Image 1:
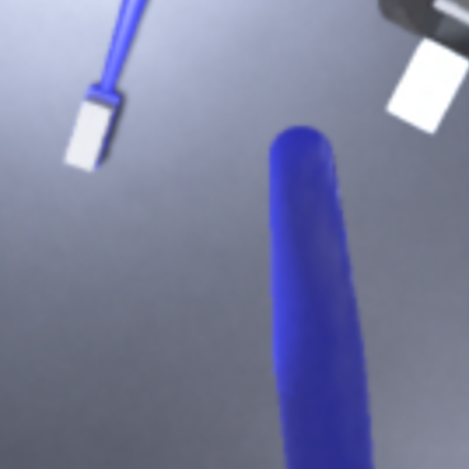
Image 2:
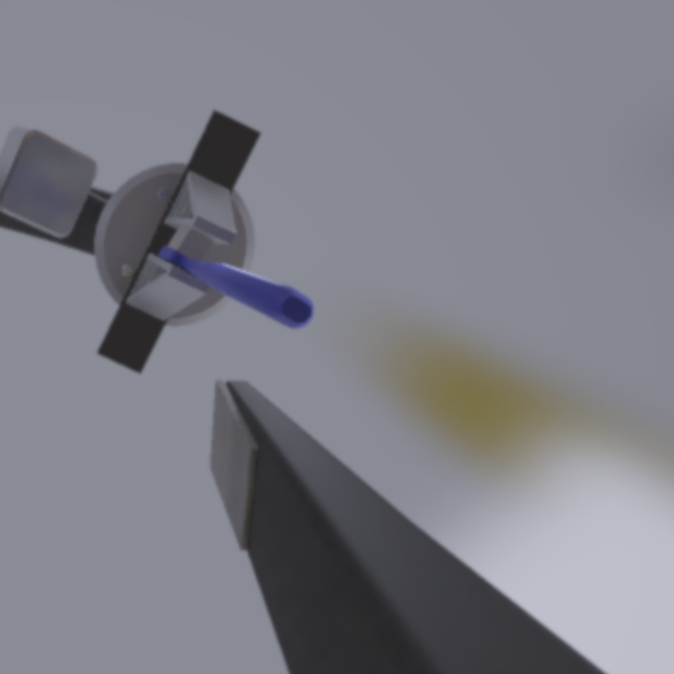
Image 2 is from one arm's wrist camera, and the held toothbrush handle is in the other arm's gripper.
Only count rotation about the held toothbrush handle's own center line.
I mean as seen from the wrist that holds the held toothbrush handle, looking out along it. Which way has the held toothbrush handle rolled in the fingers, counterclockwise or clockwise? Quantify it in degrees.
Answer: counterclockwise, 6 deg
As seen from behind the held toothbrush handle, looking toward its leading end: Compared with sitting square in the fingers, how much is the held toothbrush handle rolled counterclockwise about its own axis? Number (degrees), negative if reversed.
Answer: 6
